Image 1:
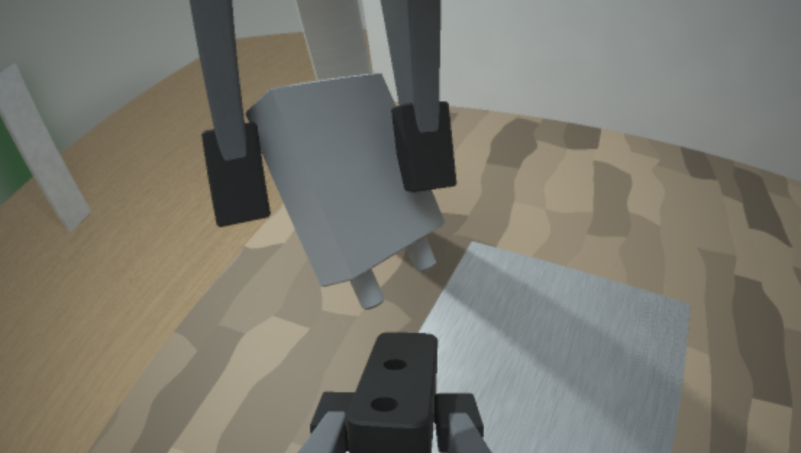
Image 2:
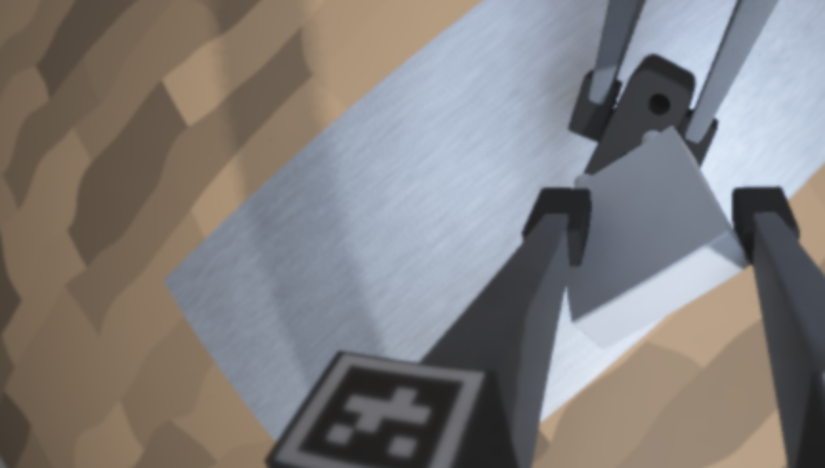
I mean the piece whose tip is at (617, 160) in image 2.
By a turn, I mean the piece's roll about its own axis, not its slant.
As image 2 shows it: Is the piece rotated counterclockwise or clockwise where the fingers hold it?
Counterclockwise
